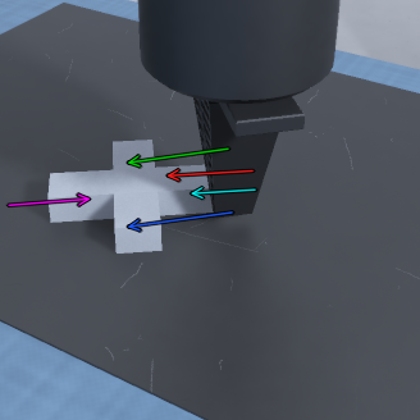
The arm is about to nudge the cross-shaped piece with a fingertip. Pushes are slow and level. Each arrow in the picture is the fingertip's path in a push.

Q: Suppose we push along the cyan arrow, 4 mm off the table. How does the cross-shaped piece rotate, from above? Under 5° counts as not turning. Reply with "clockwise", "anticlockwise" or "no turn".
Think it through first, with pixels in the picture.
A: The push goes from [255, 189] to [192, 193].
In the picture, it goes mostly left.
The center of mass is at [135, 192].
The push's line passes through the center of mass.
Pushing left, through the center of mass, slides it with almost no turn.
Answer: no turn
